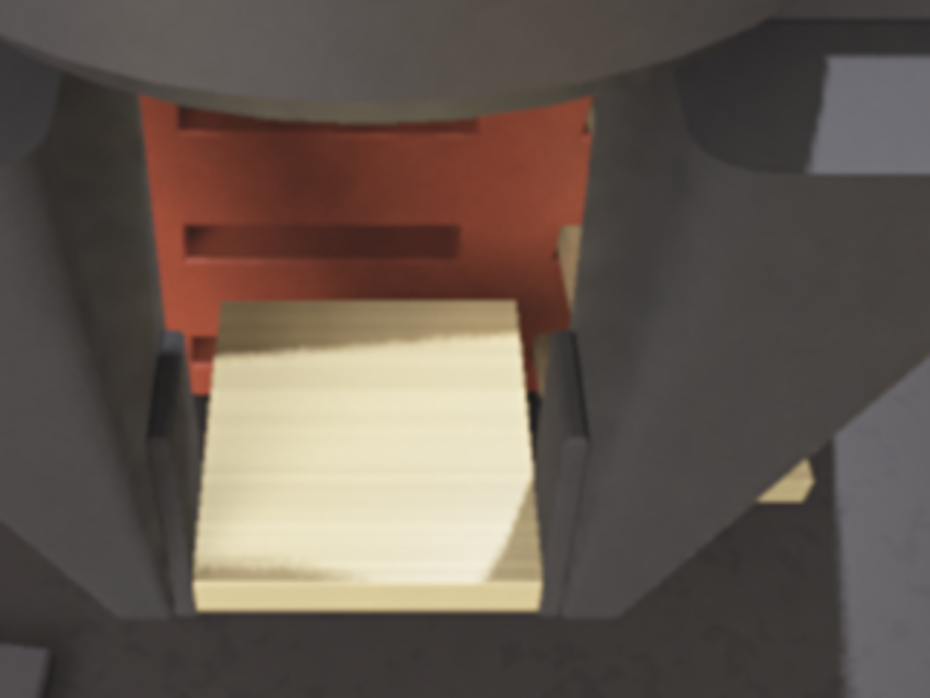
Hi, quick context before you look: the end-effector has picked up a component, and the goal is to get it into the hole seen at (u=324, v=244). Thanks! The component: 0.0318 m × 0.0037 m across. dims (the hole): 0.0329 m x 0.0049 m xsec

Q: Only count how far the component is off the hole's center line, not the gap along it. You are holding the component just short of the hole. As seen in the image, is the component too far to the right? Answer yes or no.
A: Yes
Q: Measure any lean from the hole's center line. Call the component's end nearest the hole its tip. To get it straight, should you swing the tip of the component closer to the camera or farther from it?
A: closer
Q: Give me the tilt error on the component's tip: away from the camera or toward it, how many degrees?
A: Away from the camera, 7.0°
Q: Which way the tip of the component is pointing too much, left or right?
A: It points too much to the right.
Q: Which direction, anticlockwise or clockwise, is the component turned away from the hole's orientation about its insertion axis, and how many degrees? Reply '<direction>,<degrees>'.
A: anticlockwise,3.8
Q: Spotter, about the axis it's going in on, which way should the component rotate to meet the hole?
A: Clockwise
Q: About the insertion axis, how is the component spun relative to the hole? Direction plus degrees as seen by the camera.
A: CCW 3.8°
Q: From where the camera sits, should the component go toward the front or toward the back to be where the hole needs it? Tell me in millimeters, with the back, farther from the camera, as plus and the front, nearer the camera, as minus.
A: +6 mm
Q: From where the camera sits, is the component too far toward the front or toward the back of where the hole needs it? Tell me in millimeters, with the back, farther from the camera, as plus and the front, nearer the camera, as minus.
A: -6 mm
